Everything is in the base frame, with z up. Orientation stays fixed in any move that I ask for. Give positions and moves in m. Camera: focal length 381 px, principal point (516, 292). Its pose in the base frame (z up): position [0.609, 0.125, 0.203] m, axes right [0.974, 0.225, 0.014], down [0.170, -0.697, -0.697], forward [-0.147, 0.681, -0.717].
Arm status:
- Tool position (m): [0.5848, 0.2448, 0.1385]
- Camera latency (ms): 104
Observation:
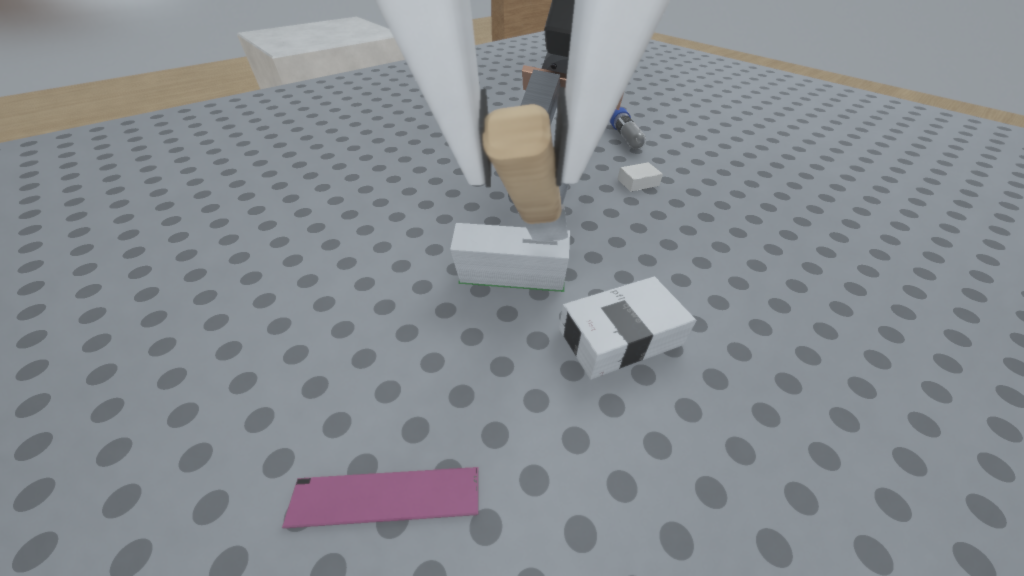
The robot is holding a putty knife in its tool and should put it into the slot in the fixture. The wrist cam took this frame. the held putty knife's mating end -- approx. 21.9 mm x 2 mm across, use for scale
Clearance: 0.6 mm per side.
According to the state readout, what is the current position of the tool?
[0.5848, 0.2448, 0.1385]
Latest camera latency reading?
104 ms
